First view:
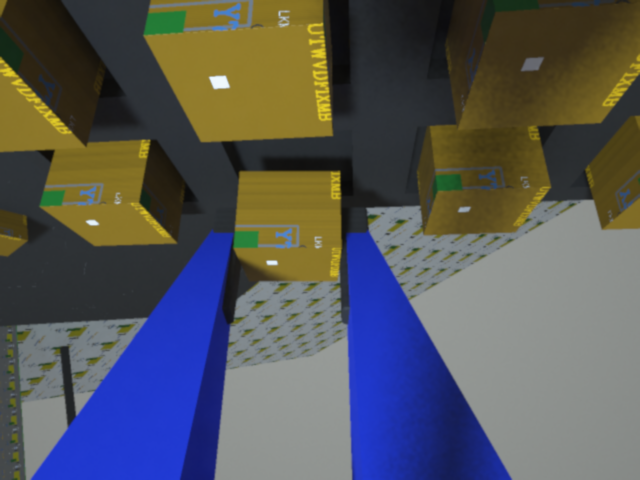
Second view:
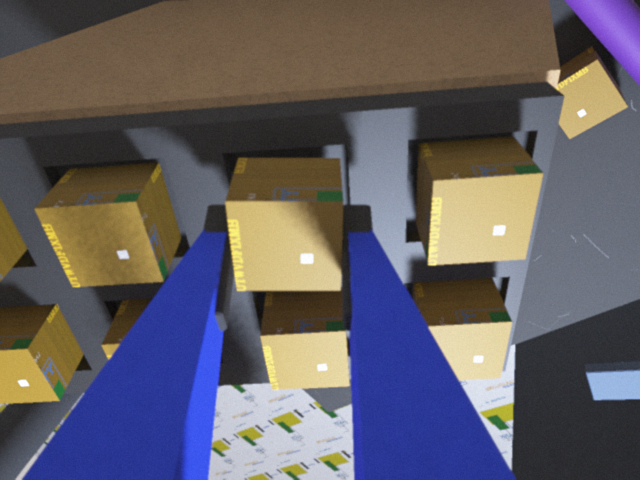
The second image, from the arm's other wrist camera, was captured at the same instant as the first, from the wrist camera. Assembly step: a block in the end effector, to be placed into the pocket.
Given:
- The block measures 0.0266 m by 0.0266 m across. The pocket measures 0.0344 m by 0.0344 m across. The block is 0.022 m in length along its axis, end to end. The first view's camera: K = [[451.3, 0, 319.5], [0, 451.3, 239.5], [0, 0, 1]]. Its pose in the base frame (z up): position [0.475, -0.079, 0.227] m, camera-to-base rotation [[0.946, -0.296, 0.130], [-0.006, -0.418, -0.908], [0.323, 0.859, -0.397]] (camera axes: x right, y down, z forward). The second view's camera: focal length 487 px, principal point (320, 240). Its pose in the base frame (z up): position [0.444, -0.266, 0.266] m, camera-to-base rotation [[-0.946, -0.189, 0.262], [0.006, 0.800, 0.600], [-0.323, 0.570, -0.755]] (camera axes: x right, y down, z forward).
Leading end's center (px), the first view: (292, 195)
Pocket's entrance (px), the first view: (293, 169)
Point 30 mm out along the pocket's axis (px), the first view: (290, 266)
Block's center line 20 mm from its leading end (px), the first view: (290, 259)
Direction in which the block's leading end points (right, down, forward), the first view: [0.00, -0.92, 0.40]
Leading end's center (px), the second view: (291, 201)
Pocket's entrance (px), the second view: (291, 202)
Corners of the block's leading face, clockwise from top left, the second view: (238, 157), (340, 157), (338, 240), (247, 240)
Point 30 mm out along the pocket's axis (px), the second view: (285, 266)
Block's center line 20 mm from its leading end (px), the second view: (287, 243)
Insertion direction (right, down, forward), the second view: [0.00, -0.58, 0.81]
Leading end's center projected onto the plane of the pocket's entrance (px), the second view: (292, 190)
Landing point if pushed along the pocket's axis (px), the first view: (293, 177)

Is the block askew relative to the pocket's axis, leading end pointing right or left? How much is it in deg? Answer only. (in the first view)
0°

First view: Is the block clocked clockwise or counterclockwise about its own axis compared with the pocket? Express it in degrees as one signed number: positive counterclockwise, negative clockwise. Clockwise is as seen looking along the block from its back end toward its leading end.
-5

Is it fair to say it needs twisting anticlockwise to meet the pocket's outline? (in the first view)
Yes

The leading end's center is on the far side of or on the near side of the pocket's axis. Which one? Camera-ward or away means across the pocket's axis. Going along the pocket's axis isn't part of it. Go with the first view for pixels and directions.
Far side

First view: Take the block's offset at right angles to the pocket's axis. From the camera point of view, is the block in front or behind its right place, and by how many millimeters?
Behind, 4.2 mm

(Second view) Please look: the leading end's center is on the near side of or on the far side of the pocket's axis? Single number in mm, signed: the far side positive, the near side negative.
-4.2
